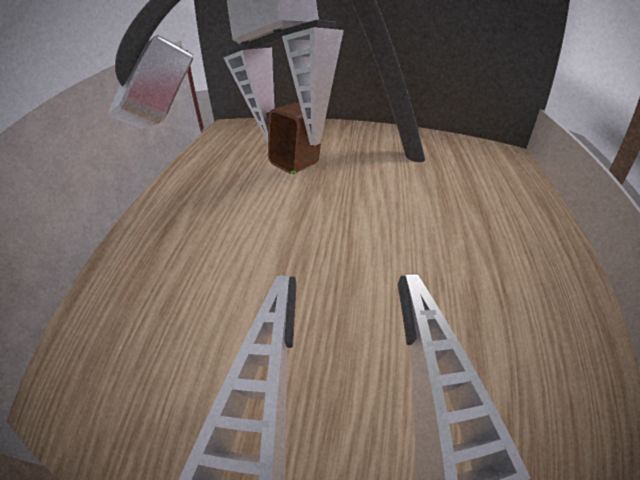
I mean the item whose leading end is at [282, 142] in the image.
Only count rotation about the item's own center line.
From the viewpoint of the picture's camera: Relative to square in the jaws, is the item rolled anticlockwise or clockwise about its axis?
Clockwise
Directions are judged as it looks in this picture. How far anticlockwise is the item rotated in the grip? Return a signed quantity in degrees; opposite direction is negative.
-17.1
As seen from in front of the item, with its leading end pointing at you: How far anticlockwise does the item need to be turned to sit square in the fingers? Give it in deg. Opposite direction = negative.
17.1
